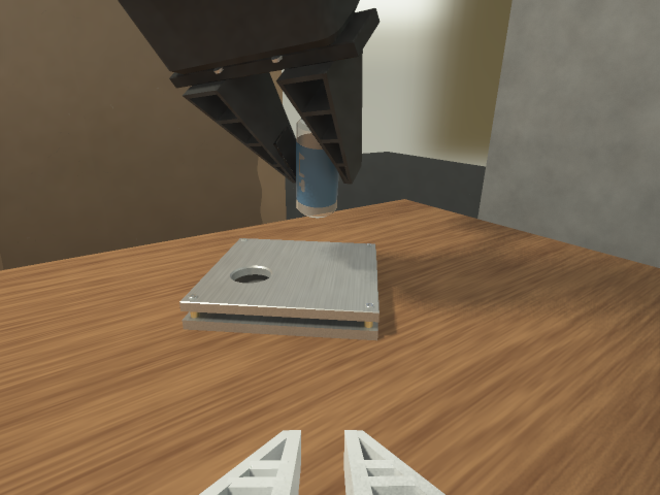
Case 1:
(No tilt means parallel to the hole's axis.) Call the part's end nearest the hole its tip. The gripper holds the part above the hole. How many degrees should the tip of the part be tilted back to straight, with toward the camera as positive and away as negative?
+15°
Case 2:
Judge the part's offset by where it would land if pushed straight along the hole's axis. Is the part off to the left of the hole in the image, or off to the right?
It's off to the right.
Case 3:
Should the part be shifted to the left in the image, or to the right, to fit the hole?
It should be shifted to the left.
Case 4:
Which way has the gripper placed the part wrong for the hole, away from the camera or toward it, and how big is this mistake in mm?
Toward the camera, 8.6 mm.
